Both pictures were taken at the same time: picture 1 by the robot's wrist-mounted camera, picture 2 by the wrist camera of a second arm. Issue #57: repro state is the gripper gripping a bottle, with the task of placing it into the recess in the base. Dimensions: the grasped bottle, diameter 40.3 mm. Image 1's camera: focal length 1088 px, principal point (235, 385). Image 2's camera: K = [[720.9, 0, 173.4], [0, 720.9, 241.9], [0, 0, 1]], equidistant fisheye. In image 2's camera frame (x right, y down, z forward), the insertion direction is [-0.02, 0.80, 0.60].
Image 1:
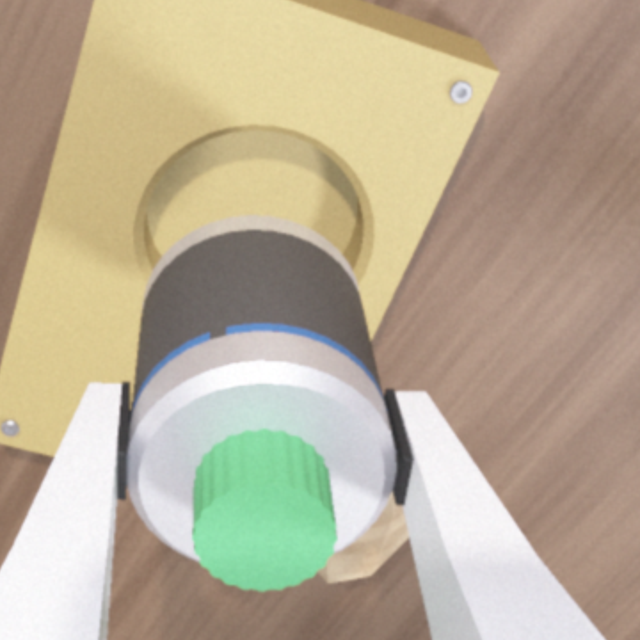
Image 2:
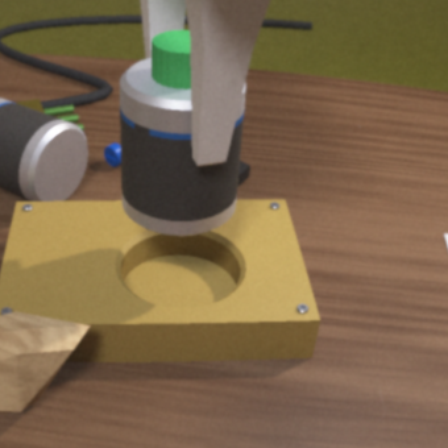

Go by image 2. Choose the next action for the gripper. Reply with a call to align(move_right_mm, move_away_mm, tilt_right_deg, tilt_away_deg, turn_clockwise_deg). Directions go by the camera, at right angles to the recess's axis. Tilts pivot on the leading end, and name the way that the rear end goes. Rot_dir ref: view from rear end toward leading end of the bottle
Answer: align(1.4, -0.7, 0, 0, 0)
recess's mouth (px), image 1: (254, 240)
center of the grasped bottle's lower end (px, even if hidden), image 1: (251, 309)
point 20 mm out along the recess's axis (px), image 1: (257, 288)
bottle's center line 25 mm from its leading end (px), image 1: (256, 386)
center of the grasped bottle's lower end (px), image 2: (178, 205)
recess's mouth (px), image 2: (180, 263)
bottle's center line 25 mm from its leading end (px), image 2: (180, 144)
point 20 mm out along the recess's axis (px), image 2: (182, 220)
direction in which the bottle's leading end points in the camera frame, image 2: [-0.02, 0.79, 0.61]
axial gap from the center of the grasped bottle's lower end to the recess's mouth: 25.9 mm
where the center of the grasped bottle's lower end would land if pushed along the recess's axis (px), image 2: (176, 262)
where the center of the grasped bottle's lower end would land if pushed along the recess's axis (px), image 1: (248, 244)
